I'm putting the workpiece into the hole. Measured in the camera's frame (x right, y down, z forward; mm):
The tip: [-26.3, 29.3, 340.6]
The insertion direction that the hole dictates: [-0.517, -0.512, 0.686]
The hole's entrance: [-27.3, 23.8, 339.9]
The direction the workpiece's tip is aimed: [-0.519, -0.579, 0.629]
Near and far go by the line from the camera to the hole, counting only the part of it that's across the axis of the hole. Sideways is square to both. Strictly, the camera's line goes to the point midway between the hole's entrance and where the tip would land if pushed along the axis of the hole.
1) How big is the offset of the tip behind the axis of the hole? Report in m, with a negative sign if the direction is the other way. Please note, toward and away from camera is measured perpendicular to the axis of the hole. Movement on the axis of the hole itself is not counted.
0.0041
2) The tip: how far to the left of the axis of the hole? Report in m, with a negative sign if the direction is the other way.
0.0027
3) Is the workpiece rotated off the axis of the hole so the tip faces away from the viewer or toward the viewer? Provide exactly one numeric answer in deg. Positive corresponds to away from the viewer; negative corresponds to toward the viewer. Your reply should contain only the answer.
-5
